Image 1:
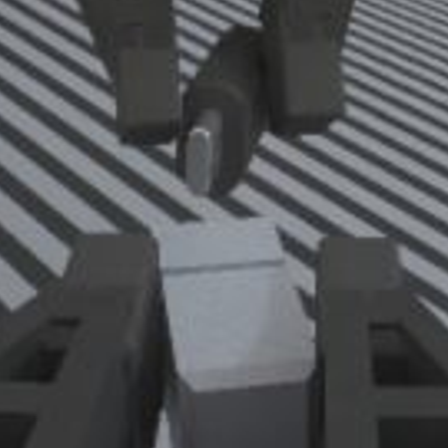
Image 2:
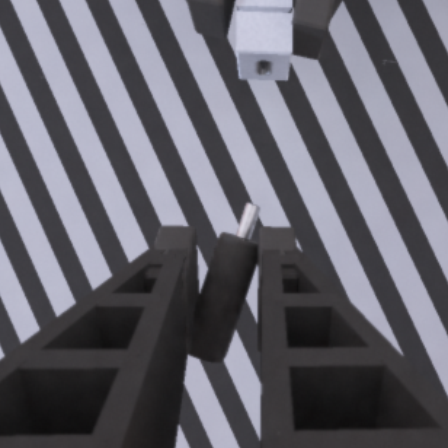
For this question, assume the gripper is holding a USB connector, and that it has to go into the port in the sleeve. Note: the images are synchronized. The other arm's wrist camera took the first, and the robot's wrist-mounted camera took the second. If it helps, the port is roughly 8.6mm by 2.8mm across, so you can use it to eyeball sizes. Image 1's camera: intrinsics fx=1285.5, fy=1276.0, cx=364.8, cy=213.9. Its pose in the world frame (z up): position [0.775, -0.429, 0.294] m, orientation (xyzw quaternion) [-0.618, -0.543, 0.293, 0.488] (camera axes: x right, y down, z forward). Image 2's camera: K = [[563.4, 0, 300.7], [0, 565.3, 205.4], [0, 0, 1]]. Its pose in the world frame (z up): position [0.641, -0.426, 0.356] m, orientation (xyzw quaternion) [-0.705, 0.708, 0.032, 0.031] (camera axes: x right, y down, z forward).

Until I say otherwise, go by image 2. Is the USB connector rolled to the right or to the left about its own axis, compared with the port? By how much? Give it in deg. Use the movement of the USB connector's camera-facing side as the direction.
left, 3 degrees
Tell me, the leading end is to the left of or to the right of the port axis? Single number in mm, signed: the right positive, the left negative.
-2
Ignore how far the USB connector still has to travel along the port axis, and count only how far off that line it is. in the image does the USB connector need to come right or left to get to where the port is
right
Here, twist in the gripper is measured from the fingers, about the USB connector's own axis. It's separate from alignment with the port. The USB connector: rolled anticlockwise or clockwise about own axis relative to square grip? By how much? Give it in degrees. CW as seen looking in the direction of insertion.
anticlockwise, 4 degrees
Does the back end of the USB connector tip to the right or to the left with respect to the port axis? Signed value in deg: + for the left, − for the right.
18
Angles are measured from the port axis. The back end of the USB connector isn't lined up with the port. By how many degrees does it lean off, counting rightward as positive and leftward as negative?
-18°
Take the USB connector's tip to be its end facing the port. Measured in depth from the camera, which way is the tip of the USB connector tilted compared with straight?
Toward the camera
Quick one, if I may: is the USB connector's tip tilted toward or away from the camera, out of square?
Toward
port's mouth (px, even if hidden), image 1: (214, 296)
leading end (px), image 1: (198, 164)
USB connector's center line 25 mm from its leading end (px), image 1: (237, 90)
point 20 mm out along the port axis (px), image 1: (191, 196)
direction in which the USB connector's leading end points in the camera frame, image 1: [-0.09, 0.42, -0.90]
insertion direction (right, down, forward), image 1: [0.22, 0.47, -0.85]
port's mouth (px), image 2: (263, 67)
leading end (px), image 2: (254, 204)
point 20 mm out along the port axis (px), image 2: (262, 165)
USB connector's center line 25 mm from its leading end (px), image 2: (213, 326)
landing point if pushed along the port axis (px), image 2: (255, 67)
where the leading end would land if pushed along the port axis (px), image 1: (231, 295)
